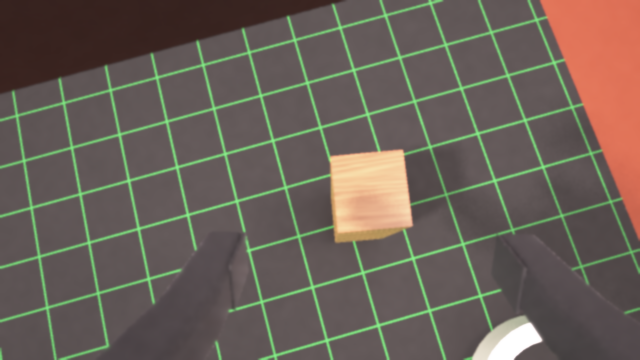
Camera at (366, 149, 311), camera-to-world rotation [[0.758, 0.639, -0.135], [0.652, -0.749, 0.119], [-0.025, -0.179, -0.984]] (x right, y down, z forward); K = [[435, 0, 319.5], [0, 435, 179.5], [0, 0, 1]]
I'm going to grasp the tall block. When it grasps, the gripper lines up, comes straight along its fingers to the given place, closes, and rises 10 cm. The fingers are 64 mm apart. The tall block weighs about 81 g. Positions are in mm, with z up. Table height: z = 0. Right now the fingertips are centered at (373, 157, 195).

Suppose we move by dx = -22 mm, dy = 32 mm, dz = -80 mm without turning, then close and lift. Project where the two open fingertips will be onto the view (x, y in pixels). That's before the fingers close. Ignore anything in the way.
(292, 169) and (432, 170)

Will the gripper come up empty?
No
